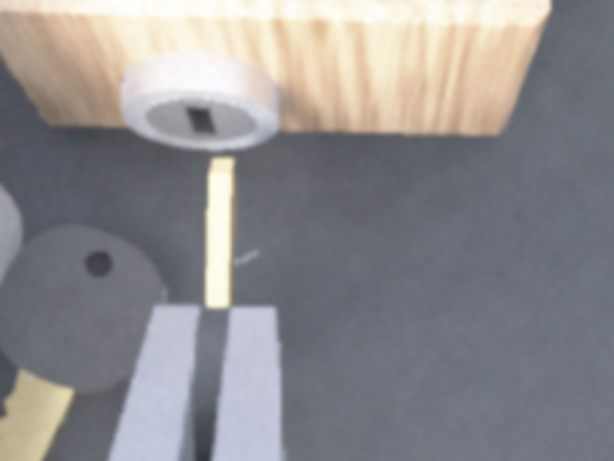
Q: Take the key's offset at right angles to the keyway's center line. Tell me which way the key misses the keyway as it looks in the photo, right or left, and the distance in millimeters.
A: Right, 3 millimeters

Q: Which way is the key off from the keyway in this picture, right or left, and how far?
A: Right, 3 mm

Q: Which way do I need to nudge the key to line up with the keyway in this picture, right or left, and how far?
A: Left, 3 mm

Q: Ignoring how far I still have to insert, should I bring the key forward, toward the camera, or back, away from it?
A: I should bring it back.
